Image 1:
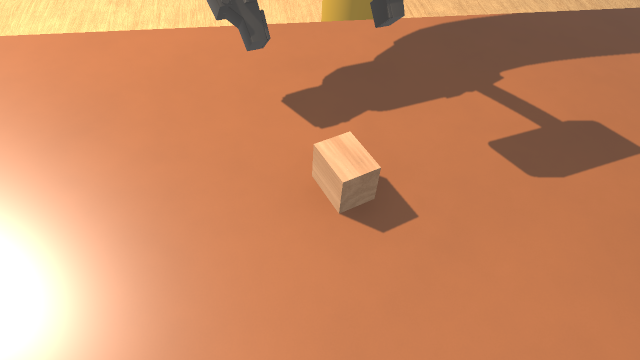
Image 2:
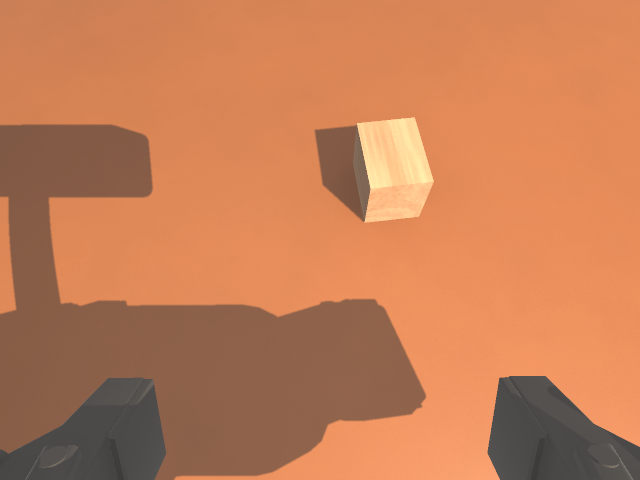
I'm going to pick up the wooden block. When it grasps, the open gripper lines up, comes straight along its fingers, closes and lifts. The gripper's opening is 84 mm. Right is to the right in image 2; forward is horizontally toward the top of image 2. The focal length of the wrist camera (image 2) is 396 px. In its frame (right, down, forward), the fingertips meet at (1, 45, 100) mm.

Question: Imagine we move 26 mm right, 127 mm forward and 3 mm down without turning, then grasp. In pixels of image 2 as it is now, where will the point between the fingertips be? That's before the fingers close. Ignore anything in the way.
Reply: (388, 68)

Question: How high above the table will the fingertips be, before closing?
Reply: 40 mm

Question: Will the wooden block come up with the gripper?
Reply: No.

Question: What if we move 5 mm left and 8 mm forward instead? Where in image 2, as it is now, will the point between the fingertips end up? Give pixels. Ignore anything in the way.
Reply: (306, 384)

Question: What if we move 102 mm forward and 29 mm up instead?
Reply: (323, 43)

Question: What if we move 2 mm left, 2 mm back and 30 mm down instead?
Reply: (318, 425)

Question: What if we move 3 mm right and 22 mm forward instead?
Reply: (336, 328)
